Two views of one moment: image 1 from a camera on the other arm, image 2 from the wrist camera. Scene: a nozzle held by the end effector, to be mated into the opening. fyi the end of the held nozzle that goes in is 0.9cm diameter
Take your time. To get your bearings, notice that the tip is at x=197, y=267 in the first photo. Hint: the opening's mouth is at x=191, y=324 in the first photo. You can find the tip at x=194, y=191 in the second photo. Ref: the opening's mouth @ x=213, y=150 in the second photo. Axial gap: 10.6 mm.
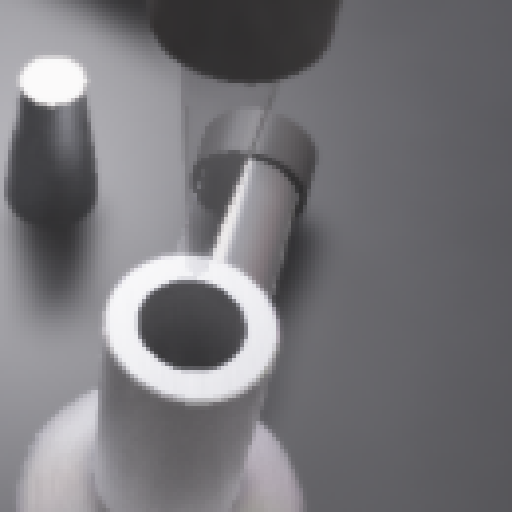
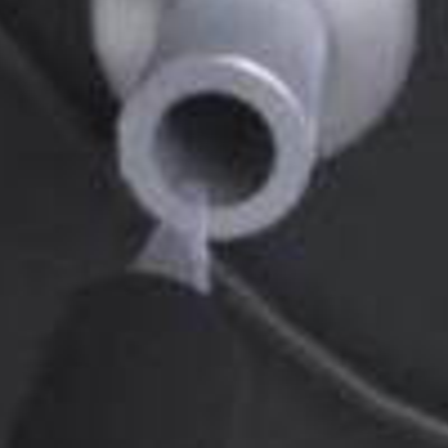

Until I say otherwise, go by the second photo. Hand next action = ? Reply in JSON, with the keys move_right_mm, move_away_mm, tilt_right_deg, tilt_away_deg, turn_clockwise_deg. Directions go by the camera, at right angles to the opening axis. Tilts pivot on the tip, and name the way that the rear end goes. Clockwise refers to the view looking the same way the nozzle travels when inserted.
{"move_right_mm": 0.7, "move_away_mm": -0.1, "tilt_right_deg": 0, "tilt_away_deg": 0, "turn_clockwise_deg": 0}
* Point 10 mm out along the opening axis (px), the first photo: x=201, y=267
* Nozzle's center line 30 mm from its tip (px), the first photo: x=236, y=41
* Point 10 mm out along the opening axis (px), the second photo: x=202, y=190
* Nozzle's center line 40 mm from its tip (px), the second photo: x=131, y=415
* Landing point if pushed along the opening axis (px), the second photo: x=206, y=149
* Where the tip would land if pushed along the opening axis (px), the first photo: x=187, y=328
